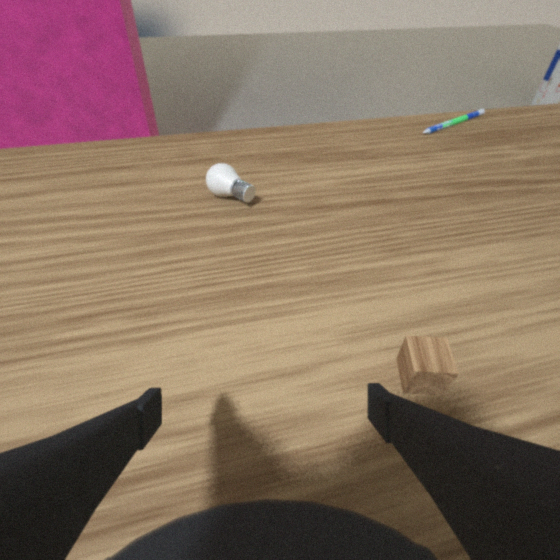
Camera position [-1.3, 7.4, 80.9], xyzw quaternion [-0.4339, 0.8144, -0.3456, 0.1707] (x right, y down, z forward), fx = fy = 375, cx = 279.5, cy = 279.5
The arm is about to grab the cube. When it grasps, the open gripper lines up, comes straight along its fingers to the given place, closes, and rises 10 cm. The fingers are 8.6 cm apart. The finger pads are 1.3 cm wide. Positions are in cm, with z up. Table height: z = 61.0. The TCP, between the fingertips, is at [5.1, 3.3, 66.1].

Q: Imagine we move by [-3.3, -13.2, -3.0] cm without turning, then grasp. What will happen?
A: A finger hits the cube on the way in.

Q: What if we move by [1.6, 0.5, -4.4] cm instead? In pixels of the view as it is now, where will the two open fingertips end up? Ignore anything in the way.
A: [159, 427] and [324, 422]

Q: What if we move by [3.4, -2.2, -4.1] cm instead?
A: [190, 373] and [339, 370]

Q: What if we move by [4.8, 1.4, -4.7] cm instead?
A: [122, 392] and [275, 389]

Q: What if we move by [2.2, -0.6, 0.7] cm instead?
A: [152, 352] and [344, 349]

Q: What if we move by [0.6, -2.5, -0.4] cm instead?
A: [210, 371] and [395, 367]

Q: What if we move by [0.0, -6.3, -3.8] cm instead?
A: [284, 378] and [436, 375]
